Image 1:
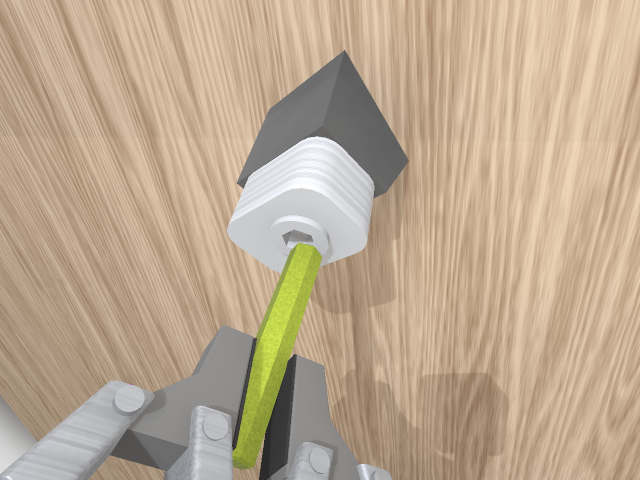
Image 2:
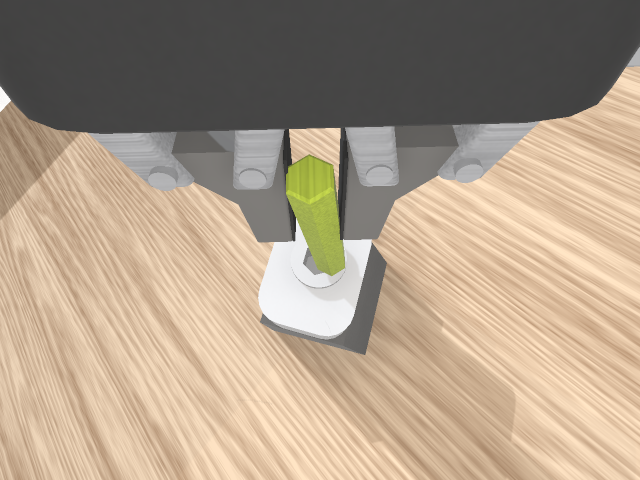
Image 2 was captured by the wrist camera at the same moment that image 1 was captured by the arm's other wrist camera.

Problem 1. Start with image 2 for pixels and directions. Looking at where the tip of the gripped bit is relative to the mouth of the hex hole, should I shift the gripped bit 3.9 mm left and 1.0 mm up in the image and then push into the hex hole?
Not yet. Swing the gripped bit's back end 5° right, pivoting on its tip. Turn it 17° clockwise, as seen from its back end. Then make that move, and slide it straight in.
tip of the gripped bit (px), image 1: [307, 252]
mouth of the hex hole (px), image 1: [298, 241]
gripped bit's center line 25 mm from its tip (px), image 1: [280, 324]
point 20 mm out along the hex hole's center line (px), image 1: [282, 299]
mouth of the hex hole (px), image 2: [318, 259]
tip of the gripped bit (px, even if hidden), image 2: [331, 261]
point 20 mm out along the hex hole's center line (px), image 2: [318, 241]
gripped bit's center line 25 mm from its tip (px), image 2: [324, 236]
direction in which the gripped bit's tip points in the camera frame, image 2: [0.09, 0.30, 0.95]
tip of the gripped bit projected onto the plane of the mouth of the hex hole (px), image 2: [331, 262]
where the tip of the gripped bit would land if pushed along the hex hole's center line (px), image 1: [308, 248]
